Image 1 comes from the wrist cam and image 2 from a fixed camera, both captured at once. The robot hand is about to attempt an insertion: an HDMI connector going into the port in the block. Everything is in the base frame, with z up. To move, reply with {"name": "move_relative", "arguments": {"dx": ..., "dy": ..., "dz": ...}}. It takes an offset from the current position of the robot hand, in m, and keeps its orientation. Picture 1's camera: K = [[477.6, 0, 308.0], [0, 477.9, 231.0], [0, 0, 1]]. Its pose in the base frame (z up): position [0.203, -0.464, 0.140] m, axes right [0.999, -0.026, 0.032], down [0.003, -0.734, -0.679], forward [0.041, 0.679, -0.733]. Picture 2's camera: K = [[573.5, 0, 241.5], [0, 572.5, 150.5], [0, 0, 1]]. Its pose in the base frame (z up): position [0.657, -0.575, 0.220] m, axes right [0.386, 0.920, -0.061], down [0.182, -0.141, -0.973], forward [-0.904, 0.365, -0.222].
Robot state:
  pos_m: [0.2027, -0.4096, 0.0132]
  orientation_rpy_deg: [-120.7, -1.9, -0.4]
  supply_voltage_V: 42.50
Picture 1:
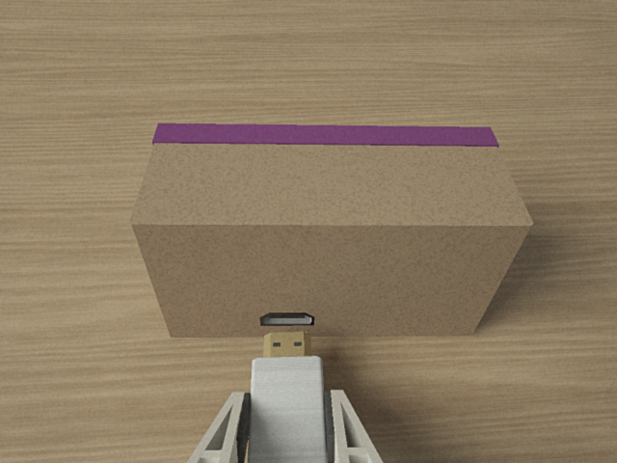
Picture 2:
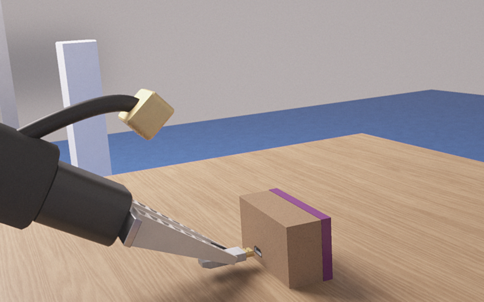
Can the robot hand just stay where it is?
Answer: {"name": "move_relative", "arguments": {"dx": 0.0000, "dy": 0.0000, "dz": 0.0000}}
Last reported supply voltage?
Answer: 42.50 V
